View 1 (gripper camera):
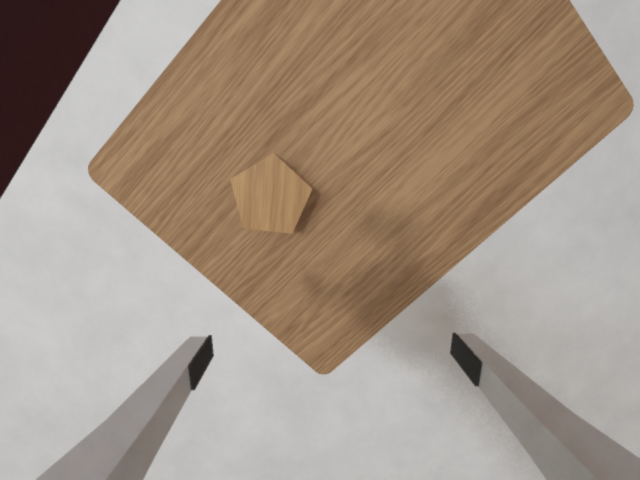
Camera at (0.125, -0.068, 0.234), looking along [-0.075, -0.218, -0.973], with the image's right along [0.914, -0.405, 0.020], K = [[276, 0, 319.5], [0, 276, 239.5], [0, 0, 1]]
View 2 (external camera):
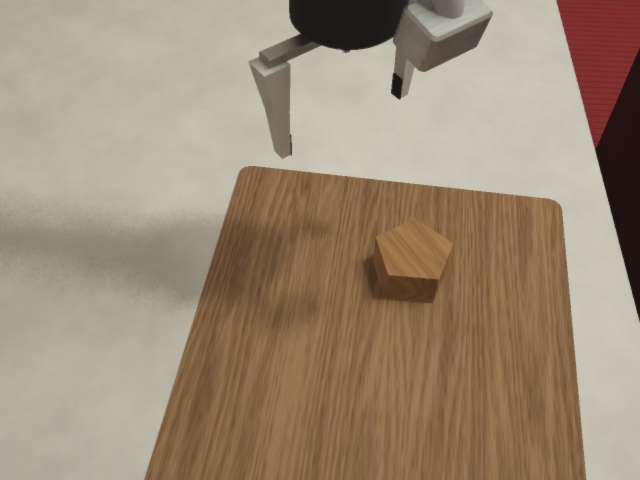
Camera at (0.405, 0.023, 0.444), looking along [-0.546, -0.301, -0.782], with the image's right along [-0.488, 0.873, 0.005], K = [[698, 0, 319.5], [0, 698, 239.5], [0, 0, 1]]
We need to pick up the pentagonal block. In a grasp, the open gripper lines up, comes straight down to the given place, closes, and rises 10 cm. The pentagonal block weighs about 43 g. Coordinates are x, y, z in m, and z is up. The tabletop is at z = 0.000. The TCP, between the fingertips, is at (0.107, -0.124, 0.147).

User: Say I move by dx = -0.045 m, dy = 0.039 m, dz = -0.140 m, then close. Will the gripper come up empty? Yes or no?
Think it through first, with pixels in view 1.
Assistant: Open fingertips: (202, 226) and (304, 226)
Their height above the table: 0.007 m
Way in: clear.
The fingers overlap it by 0.024 m from their tips.
They only catch its edge, so the first finger pushes it aside.
Answer: Yes
